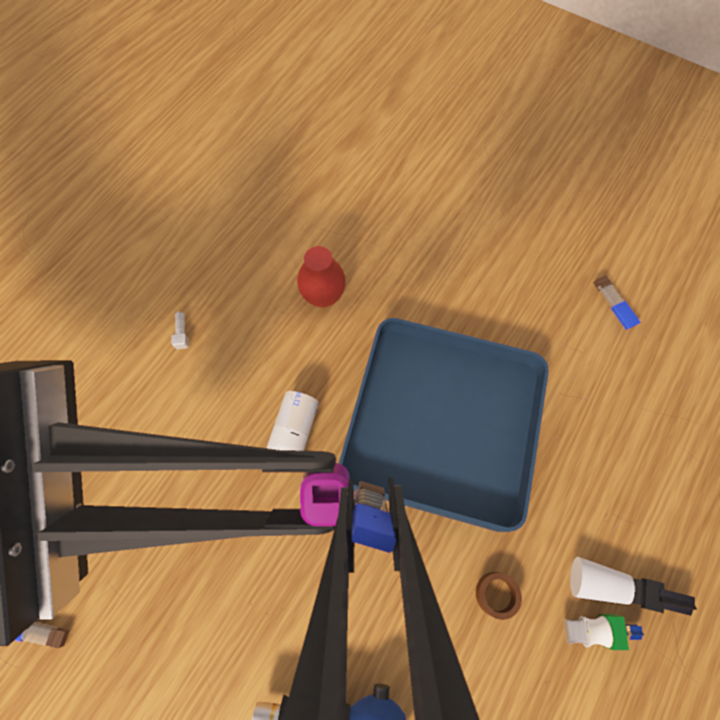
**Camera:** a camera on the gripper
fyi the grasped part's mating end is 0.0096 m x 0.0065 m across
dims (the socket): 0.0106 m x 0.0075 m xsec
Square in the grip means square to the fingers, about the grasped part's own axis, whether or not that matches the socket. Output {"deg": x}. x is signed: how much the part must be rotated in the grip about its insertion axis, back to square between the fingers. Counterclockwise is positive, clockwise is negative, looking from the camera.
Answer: {"deg": 19}
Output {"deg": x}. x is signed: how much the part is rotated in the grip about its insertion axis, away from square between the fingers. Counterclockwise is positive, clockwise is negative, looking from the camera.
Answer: {"deg": -19}
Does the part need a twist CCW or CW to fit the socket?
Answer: It needs an 18° twist CCW.
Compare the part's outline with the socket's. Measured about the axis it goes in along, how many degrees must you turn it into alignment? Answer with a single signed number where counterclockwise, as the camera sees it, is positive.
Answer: +18 degrees
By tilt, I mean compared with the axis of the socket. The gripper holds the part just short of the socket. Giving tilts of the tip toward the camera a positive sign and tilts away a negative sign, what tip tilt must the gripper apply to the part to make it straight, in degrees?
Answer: +4°
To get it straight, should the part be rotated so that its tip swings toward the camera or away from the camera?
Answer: Toward the camera
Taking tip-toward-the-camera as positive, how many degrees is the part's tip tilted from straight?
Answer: -4 degrees
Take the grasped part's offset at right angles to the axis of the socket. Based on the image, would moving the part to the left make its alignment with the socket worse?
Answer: No
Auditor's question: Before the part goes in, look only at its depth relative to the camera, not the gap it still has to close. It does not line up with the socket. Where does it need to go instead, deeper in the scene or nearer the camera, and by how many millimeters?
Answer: Deeper in the scene, 2.4 mm
